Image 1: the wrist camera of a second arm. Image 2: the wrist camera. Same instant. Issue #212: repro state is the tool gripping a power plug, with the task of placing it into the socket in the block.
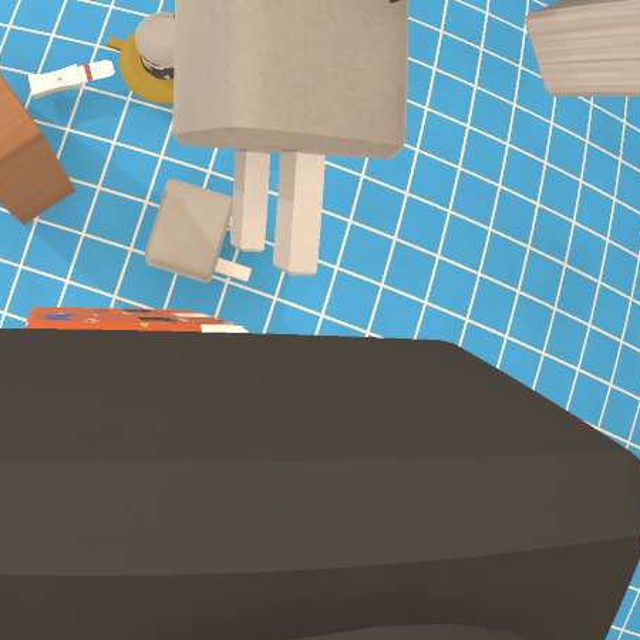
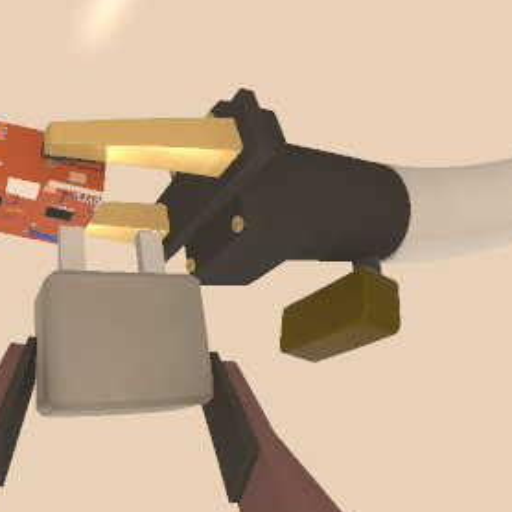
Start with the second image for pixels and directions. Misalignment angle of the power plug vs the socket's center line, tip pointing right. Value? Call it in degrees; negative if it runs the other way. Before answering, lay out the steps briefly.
Tip at [109, 230]
30 mm back along its center line: [118, 339]
If it were straight, that would be at [100, 337]
The difference has a component of 18.8 px right
At about 4.03 px/mm, that's 18.8 / 4.03 = 4.7 mm
Its tail end leans asin(4.7 / 30) = 9° that way, so its tip points left
=> -9
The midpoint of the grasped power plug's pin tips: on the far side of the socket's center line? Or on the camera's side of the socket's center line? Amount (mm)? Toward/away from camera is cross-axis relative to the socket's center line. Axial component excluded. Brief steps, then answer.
The second image: tip at [109, 230], socket at [23, 206]
The first image: tip at [267, 259], socket at [147, 314]
Let g be the gap along the axis, d the offset away from the second image's camera, and s the offset to the right in the second image
s ≈ 25.4 mm
In the second image it looks 1.9 mm out along the axis: 0.86 g + 0.5 d - 0.05 s = 1.9
In the first image it looks 17.8 mm across the axis (right is positive): -0.96 d + 0.29 s = 17.8
Solving: g = 10.0 mm, d = -10.9 mm
=> Camera's side, 10.9 mm
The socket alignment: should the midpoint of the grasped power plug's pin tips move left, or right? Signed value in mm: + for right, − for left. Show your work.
Tip at [109, 230], socket at [23, 206]
Gap along the axis ≈ 10.2 mm
Pushed straight in, it lands at [112, 199]
Its miss has a component of 87.0 px right
Scale that way ≈ 3.42 px/mm
Offset = 87.0 / 3.42 = 25.4 mm
=> -25.4
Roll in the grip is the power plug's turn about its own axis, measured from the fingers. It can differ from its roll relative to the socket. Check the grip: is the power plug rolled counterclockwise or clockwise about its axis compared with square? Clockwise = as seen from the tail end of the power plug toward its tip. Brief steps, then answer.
Across its tip, its midline runs from [58, 227] to [157, 233]
Square in the fingers, that would run from [57, 233] to [160, 228]
So it's rolled about 13° clockwise
=> Clockwise
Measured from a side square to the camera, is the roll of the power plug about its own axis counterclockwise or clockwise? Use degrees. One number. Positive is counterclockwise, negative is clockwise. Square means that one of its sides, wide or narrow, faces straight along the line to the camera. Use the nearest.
-19
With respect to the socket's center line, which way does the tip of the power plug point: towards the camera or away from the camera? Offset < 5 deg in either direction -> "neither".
neither
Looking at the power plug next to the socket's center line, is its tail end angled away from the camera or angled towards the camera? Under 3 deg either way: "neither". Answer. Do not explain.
neither
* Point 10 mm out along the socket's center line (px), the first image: [148, 258]
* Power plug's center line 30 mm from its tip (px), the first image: [278, 57]
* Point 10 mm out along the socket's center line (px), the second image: [18, 235]
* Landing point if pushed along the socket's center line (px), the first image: [265, 328]
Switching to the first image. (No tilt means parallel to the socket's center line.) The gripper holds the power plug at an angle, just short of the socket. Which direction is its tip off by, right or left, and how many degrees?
Left, 2 degrees
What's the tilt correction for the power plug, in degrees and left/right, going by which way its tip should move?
2° right
